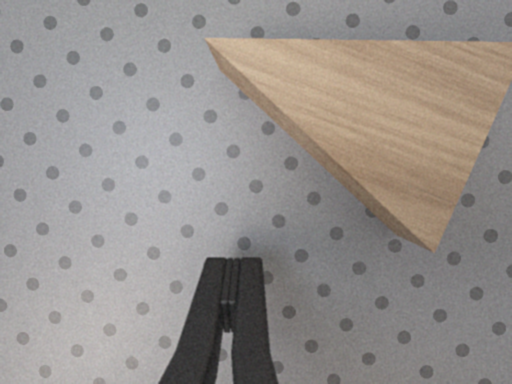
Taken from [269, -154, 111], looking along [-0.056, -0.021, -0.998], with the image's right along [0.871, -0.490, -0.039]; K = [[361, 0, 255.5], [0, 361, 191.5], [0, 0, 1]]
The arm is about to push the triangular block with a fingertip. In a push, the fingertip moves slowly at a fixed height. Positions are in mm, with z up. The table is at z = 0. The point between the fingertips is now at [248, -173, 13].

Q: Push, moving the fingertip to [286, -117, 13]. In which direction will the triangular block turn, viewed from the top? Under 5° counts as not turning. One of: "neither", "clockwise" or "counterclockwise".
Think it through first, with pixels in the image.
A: The push goes from [234, 272] to [256, 22].
In the image, it goes mostly up.
The center of mass is at [371, 120].
The push's line passes left of the center of mass.
Pushing up, left of the center of mass, turns it clockwise.
Answer: clockwise
